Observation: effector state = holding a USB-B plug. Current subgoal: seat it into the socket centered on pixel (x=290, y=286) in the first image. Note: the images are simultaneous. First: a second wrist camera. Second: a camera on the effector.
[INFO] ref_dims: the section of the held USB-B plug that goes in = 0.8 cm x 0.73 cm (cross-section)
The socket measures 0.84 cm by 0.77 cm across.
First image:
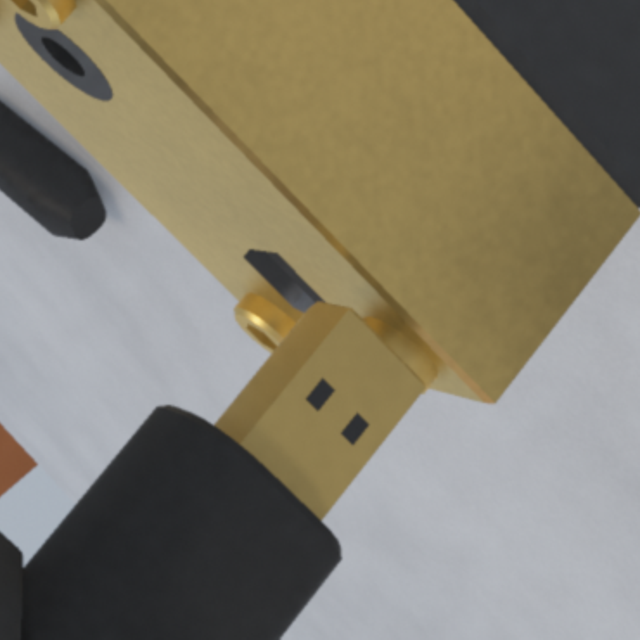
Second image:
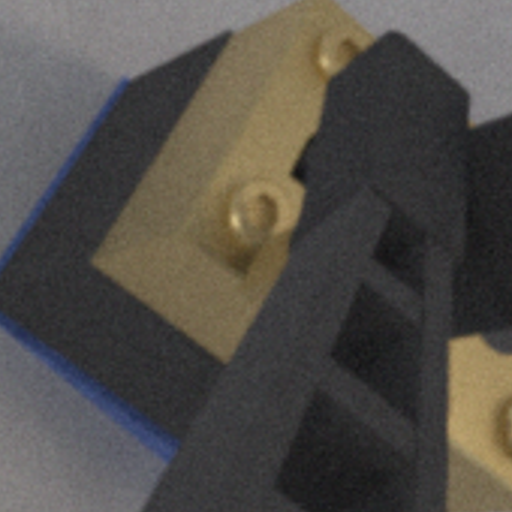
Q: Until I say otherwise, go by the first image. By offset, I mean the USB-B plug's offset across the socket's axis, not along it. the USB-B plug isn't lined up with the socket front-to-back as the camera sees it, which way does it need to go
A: back, away from the camera
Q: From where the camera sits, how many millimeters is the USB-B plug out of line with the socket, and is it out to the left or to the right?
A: 6 mm, to the right
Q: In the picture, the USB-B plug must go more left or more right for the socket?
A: More left
